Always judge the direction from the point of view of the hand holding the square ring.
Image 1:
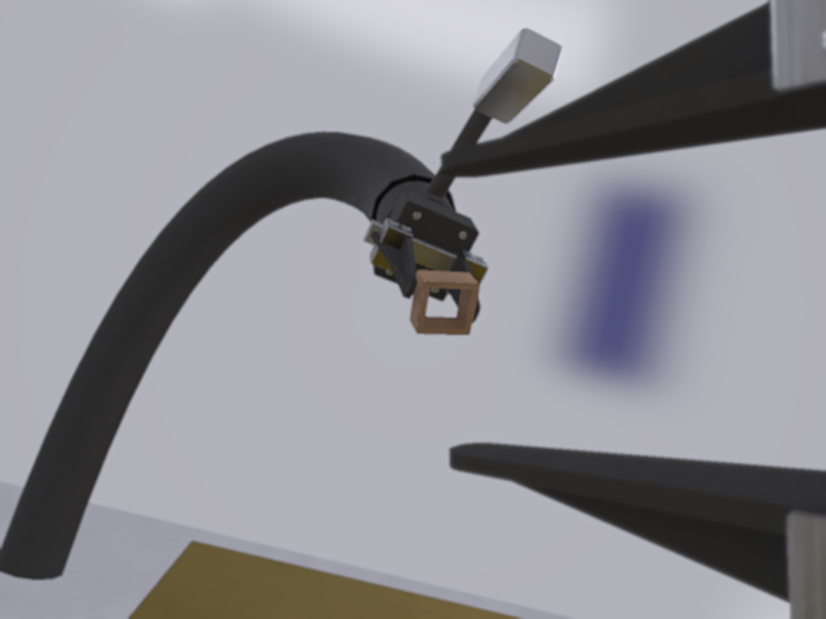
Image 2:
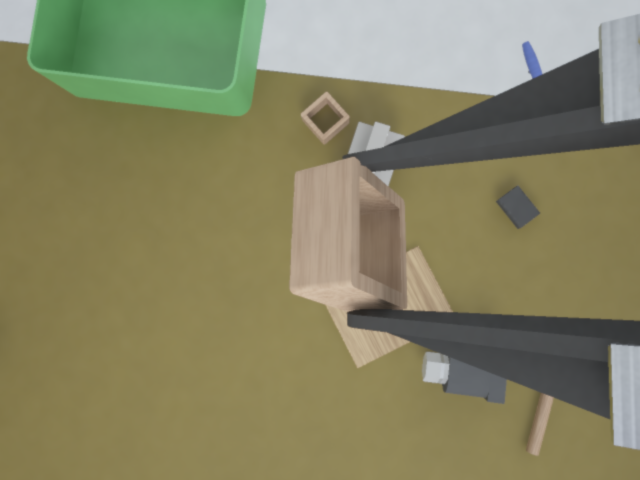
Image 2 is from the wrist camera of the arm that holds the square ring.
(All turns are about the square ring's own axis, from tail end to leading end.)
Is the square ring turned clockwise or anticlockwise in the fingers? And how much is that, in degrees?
17° clockwise
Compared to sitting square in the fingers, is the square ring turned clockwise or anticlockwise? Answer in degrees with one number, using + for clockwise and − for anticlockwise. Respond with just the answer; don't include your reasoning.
17
